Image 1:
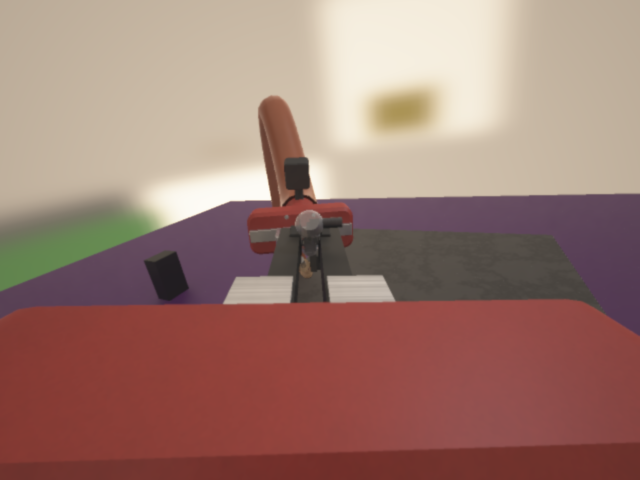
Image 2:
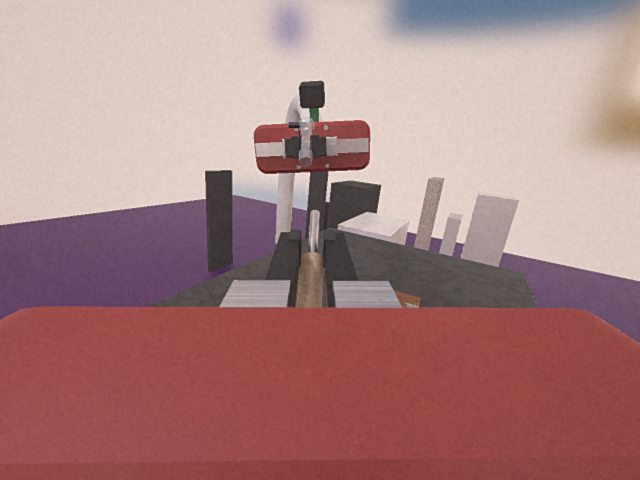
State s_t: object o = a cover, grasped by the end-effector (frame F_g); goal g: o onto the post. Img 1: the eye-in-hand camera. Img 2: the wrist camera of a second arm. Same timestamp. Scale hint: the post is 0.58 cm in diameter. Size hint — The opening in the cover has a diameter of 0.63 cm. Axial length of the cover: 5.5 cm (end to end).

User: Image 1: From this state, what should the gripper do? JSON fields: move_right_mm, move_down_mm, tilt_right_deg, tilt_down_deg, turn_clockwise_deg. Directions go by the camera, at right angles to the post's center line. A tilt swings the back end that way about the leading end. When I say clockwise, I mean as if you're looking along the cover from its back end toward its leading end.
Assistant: {"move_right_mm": -10.4, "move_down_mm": -1.4, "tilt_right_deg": -2, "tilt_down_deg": 3, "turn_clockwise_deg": 0}
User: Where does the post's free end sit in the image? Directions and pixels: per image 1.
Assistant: (300, 259)
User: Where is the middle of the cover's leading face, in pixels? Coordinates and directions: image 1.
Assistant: (309, 248)
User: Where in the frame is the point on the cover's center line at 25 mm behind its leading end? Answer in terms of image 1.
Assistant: (309, 238)
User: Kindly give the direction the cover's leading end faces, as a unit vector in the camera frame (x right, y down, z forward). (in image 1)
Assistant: [-0.03, 0.27, 0.96]
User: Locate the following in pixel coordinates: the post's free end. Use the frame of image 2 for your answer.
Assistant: (315, 212)
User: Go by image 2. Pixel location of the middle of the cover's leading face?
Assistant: (305, 162)
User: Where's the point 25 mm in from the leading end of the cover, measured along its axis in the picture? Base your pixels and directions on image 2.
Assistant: (306, 142)
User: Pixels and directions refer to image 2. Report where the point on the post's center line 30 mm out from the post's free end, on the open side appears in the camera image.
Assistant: (317, 182)
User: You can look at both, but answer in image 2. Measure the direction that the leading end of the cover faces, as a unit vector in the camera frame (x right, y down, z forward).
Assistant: [0.01, 0.82, -0.58]
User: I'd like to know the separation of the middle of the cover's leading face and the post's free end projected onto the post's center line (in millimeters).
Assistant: 56
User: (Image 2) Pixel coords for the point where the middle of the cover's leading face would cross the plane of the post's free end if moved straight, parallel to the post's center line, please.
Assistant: (299, 214)
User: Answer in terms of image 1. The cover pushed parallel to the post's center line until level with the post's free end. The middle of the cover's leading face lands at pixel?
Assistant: (312, 261)
